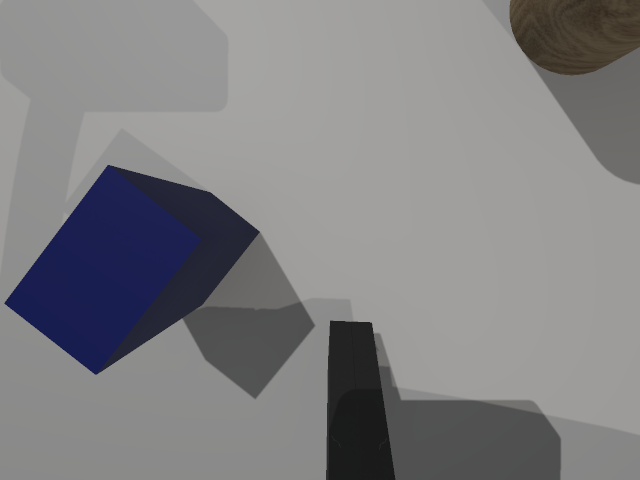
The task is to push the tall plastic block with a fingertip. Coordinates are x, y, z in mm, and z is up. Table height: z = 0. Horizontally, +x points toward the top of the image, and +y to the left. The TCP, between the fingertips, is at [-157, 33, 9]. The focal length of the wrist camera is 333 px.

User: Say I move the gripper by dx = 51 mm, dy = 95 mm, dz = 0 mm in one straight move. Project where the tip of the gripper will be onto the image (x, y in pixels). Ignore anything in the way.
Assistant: [89, 203]

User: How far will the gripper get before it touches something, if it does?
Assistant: About 41 mm

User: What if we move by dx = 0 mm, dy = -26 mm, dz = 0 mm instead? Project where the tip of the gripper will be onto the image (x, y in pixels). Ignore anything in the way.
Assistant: [418, 342]
